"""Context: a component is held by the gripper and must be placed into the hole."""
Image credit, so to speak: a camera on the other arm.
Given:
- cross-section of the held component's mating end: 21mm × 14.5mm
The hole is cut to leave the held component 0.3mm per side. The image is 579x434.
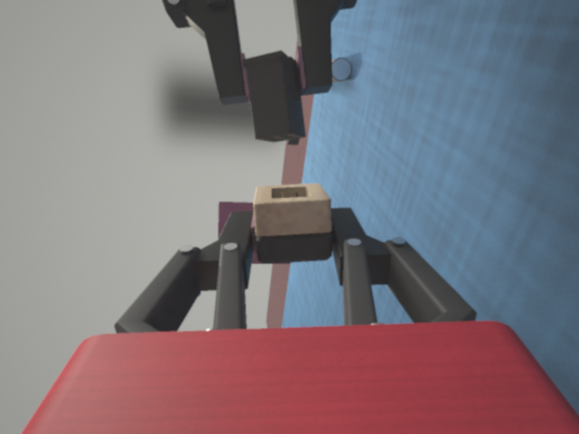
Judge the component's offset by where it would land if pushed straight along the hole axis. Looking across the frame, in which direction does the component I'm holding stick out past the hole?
To the left.
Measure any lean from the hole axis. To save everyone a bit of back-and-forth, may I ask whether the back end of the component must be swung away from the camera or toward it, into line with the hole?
Toward
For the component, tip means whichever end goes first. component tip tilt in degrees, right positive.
4
